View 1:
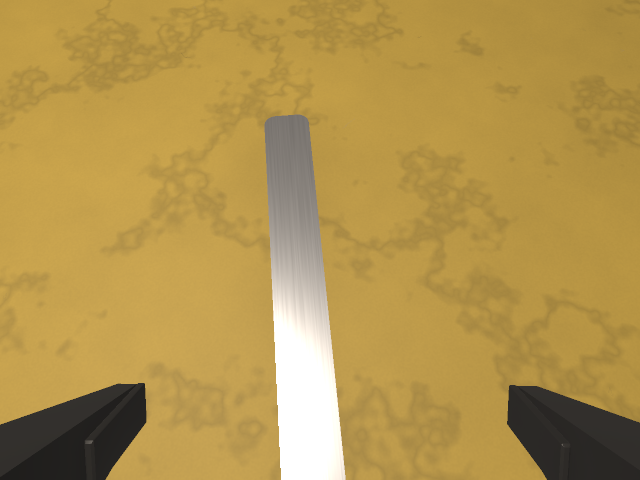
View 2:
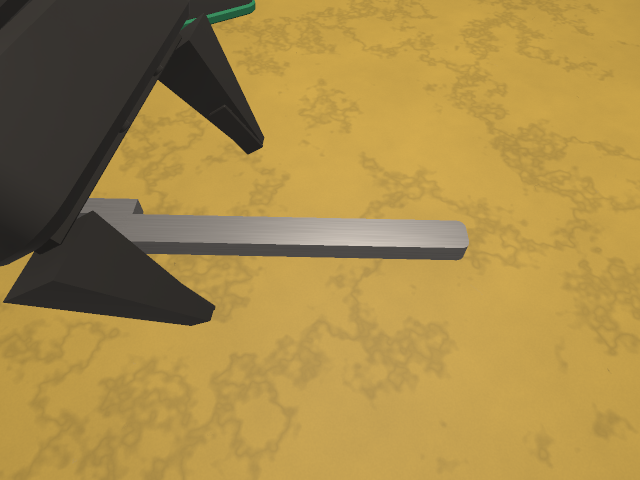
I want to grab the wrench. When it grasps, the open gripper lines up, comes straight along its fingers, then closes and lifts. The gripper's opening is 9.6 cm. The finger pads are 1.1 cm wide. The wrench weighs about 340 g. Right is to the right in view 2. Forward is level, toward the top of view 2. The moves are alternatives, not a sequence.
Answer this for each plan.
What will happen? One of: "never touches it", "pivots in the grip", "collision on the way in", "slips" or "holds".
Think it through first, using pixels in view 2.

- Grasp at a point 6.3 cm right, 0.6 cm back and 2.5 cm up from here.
Open fingertips: [367, 288] and [378, 119]
Their height above the table: 5.0 cm
Way in: clear.
Between the pads: nothing. They close 4.4 cm short of it.
Answer: never touches it

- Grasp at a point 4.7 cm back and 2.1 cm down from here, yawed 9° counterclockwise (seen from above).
Open fingertips: [237, 244] and [219, 447]
Their height above the table: 0.4 cm
Way in: a finger hits the wrench at [215, 235].
Answer: collision on the way in

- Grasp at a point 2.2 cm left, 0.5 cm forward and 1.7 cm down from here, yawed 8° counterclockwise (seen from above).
Open fingertips: [208, 167] and [181, 318]
Their height above the table: 0.7 cm
Way in: clear.
The fingers overlap it by 0.7 cm from their tips.
Width at the pads: 1.7 cm
Once gripped, the pads press on it head-on.
Weight: about 340 g
Center of mass: [238, 235]
The pads can hold that.
Answer: holds

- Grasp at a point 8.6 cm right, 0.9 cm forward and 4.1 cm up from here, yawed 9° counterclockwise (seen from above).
Open fingertips: [411, 73] and [456, 229]
Their height above the table: 6.5 cm
Way in: clear.
Between the pads: nothing. They close 9.0 cm to the side of it.
Answer: never touches it

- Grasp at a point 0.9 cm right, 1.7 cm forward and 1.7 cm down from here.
Open fingertips: [238, 293] and [275, 153]
Their height above the table: 0.7 cm
Way in: clear.
The fingers overlap it by 0.8 cm from their tips.
Width at the pads: 1.8 cm
Once gripped, the pads press on it about 5° from head-on.
Weight: about 340 g
Center of mass: [238, 235]
The pads can hold that.
Answer: holds

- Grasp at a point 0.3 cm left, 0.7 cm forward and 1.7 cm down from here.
Open fingertips: [210, 314] and [254, 166]
Their height above the table: 0.7 cm
Way in: clear.
The fingers overlap it by 0.8 cm from their tips.
Width at the pads: 1.8 cm
Once gripped, the pads press on it about 5° from head-on.
Weight: about 340 g
Center of mass: [238, 235]
The pads can hold that.
Answer: holds

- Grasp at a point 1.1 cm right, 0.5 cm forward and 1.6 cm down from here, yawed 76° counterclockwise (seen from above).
Open fingertips: [179, 207] and [351, 261]
Their height above the table: 0.8 cm
Way in: a finger hits the wrench at [169, 215].
Answer: collision on the way in

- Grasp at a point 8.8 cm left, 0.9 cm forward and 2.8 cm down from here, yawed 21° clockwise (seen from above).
Open fingertips: [1, 310] and [138, 182]
Their height above the table: -0.4 cm
Way in: a finger hits the table at [127, 172].
Answer: collision on the way in
